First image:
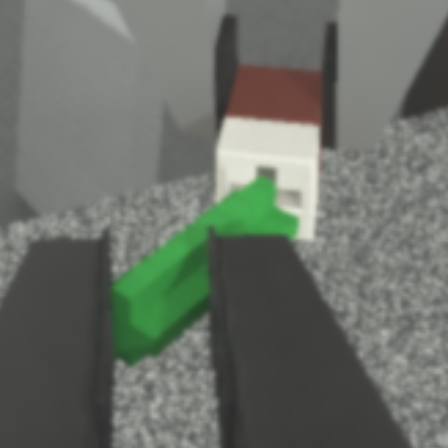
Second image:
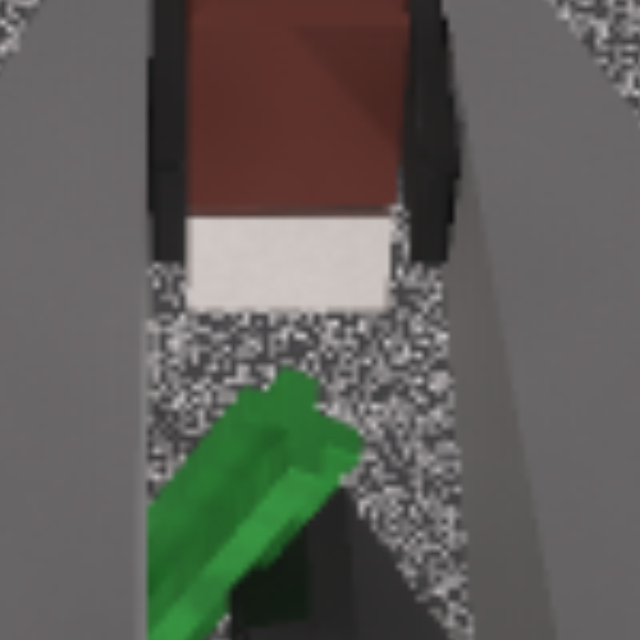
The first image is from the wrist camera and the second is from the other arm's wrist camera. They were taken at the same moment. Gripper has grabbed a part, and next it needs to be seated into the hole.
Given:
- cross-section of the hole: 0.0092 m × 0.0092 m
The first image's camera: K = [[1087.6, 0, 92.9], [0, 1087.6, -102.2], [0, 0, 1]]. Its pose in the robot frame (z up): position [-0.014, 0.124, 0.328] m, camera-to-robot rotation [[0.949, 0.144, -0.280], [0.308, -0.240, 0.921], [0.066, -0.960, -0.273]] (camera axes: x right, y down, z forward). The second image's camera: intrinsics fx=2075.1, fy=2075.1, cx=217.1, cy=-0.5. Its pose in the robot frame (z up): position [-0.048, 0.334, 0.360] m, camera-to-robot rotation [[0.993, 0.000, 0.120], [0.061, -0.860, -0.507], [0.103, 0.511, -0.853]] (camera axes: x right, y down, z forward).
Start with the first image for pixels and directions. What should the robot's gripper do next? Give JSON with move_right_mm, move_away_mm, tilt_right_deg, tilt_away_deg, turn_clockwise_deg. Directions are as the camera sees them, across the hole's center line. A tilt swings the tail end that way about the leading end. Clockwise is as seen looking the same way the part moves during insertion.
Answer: {"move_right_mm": -0.6, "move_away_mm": 6.1, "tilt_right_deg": 28, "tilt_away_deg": -3, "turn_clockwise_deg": 0}
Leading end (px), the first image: (267, 210)
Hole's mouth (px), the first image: (264, 197)
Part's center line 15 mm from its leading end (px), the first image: (188, 274)
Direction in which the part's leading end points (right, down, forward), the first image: [0.68, -0.27, 0.68]
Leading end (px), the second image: (303, 421)
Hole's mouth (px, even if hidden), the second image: (283, 244)
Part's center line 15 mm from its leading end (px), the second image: (195, 552)
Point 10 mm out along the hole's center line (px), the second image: (279, 349)
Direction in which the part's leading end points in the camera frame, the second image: [0.48, -0.71, -0.51]
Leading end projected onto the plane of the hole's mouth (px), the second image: (309, 309)
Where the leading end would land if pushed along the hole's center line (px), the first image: (276, 160)
